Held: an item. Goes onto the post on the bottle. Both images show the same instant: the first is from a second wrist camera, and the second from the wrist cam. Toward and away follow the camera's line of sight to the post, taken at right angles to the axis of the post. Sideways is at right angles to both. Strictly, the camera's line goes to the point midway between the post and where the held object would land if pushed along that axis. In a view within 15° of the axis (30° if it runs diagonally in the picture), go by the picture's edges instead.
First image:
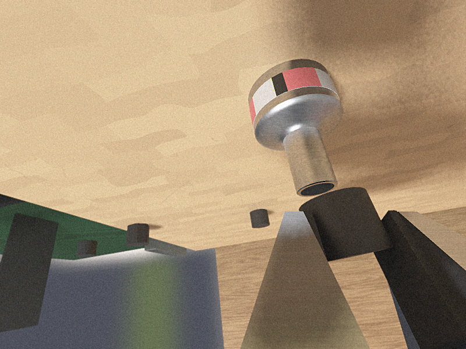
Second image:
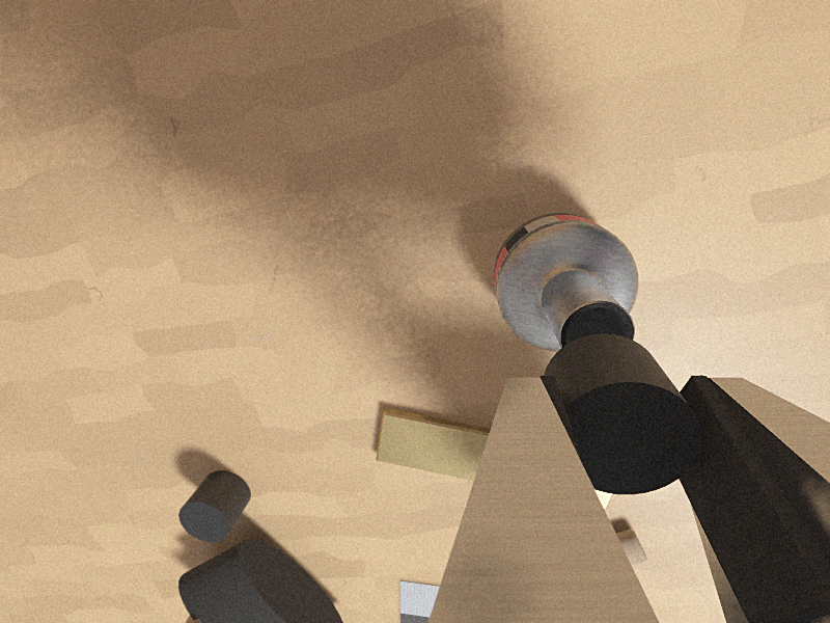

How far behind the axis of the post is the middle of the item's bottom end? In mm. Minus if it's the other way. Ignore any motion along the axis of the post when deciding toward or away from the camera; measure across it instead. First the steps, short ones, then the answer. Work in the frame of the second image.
The second image: leading end at (599, 382), post at (596, 335)
The first image: leading end at (330, 200), post at (317, 189)
Let g be the gap along the axis, d the offset away from the second image's camera, and s the offset to the right in the second image
s ≈ -3.6 mm
In the second image it looks 6.7 mm out along the axis: 0.48 g + 0.87 d + 0.04 s = 6.7
In the first image it looks 3.6 mm out along the axis: 0.95 g - 0.3 d + 0.06 s = 3.6
Solving: g = 5.5 mm, d = 4.8 mm
Answer: 4.8
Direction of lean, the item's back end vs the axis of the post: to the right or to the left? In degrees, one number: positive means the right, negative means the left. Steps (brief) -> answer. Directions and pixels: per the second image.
Leading end at (599, 382)
10 mm back along its center line: (615, 420)
If it were straight, that would be at (620, 420)
The difference has a component of 4.1 px to the left
At about 7.49 px/mm, that's 4.1 / 7.49 = 0.5 mm
Its back end leans asin(0.5 / 10) = 3° that way, so its leading end points to the right
Answer: -3
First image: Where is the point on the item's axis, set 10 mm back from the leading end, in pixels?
(345, 237)
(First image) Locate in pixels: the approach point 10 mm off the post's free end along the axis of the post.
(327, 222)
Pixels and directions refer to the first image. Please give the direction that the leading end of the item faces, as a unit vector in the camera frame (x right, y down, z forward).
[-0.19, -0.88, 0.43]
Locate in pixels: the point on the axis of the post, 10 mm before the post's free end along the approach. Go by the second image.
(616, 363)
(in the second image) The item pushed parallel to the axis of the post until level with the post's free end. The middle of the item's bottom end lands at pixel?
(590, 366)
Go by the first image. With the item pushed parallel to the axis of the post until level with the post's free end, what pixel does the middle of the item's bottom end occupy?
(324, 181)
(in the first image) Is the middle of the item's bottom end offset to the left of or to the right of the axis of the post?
Right
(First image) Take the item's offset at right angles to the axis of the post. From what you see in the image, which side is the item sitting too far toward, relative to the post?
The right
